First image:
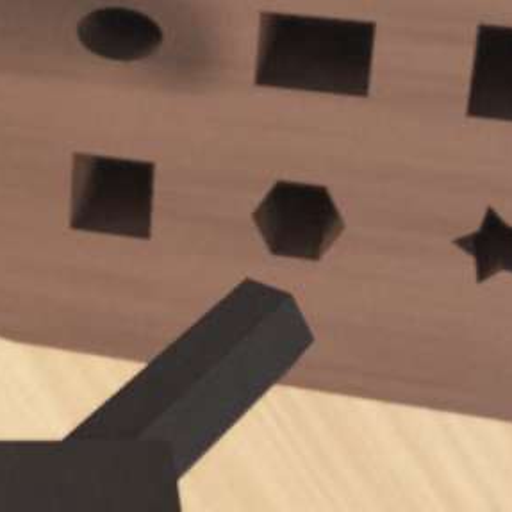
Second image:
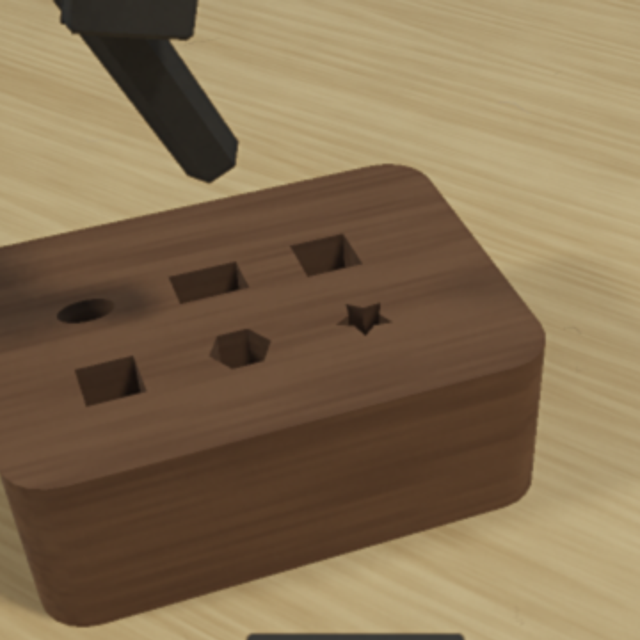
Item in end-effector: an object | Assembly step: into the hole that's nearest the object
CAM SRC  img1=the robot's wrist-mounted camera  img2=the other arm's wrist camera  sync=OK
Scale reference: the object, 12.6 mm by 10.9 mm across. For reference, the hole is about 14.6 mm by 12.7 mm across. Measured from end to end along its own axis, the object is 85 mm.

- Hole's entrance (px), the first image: (298, 220)
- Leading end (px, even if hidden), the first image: (271, 320)
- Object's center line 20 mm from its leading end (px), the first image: (176, 409)
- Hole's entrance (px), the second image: (240, 348)
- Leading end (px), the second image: (214, 160)
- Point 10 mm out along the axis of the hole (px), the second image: (235, 312)
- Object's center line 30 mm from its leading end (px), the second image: (139, 57)
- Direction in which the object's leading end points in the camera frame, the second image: [0.36, 0.41, 0.84]
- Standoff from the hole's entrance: 44.5 mm
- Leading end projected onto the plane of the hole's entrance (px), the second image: (235, 334)
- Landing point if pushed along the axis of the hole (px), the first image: (303, 190)

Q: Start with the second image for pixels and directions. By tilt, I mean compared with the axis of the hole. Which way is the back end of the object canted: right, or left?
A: It's canted left.

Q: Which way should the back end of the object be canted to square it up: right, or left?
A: It should be canted right.

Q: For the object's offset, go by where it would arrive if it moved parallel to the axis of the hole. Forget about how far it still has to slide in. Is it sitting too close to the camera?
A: No

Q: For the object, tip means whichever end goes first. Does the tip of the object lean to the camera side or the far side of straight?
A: It leans to the far side, by 16°.

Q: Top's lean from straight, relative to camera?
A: 16° toward the camera.

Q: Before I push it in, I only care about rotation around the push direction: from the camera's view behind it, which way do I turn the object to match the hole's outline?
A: Clockwise

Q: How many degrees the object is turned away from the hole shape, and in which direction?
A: 2° counterclockwise

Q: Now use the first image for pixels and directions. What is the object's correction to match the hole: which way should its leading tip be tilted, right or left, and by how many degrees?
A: Left, 23 degrees
